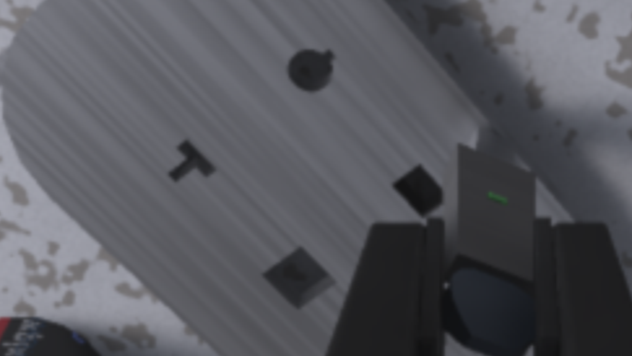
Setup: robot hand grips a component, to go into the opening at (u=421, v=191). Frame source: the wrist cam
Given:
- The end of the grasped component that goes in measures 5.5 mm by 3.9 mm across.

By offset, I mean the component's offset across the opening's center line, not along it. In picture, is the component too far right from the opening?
Yes
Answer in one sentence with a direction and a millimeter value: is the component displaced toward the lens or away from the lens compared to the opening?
It is displaced 7.6 mm toward the lens.
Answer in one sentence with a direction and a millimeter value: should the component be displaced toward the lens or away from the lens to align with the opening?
It should be displaced 7.6 mm away from the lens.
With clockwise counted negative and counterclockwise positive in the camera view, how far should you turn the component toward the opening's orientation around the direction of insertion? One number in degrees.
-27°
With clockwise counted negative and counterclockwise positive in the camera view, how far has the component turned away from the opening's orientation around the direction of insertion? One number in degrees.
+27°
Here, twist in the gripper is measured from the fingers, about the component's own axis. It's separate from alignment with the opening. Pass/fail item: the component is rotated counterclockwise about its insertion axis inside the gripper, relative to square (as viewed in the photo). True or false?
False
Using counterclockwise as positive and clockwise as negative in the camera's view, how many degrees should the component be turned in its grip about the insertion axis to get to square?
+24°
